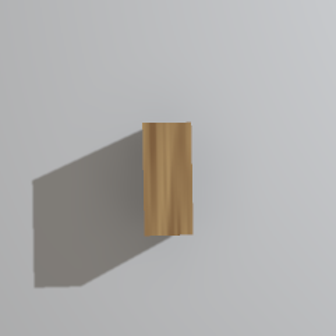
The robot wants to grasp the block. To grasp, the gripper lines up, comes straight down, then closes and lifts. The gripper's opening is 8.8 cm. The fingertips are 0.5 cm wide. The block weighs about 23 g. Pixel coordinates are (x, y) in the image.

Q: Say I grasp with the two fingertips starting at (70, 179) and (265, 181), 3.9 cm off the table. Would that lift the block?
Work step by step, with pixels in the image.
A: Way in: clear.
Between the pads: nothing. They close 0.6 cm short of it.
Answer: No
